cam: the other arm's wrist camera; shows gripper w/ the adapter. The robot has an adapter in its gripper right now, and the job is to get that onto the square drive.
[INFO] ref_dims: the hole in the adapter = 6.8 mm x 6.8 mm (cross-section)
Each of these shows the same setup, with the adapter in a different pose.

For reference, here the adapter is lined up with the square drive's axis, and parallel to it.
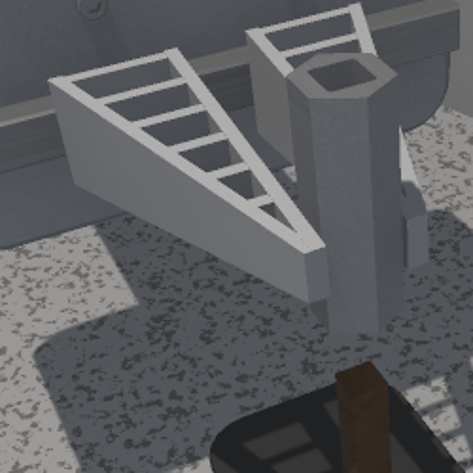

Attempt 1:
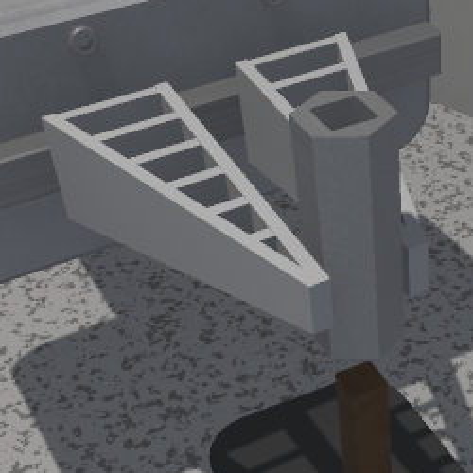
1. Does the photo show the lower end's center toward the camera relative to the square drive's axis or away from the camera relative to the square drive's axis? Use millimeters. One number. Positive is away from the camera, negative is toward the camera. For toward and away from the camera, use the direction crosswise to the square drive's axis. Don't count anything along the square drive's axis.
0.2
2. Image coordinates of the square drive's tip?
(361, 378)
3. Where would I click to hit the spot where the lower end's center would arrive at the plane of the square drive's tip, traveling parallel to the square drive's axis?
(360, 377)
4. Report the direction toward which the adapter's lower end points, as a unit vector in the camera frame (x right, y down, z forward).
[0.04, 0.74, 0.67]

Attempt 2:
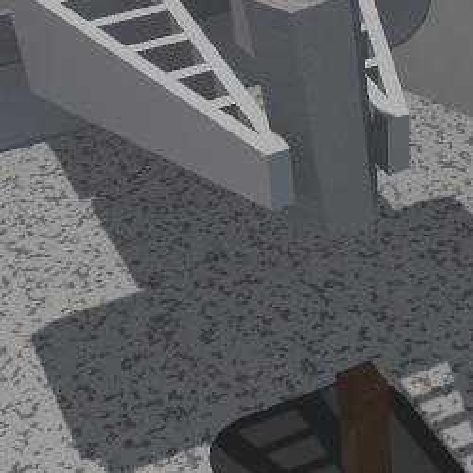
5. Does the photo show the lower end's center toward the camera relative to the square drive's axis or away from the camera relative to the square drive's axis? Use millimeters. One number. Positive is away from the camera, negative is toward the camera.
5.0
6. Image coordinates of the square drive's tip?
(361, 378)
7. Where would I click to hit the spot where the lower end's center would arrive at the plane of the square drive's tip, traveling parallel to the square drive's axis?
(345, 358)
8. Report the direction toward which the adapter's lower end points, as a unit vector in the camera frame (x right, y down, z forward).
[0.08, 0.57, 0.82]
